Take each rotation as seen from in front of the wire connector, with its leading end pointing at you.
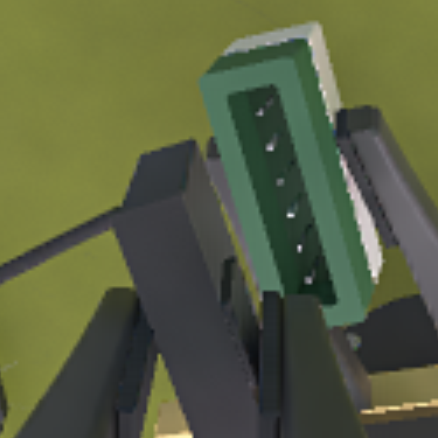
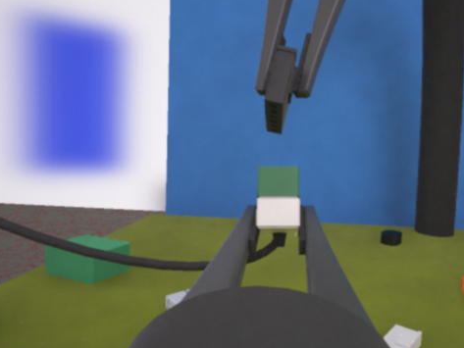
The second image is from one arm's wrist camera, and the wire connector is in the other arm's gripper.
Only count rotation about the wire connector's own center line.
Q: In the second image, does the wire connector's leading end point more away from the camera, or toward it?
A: Toward
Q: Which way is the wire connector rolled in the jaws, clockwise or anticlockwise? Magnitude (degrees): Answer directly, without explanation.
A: Clockwise, 20°
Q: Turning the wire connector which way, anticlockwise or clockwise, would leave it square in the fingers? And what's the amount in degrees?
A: Anticlockwise, 20°
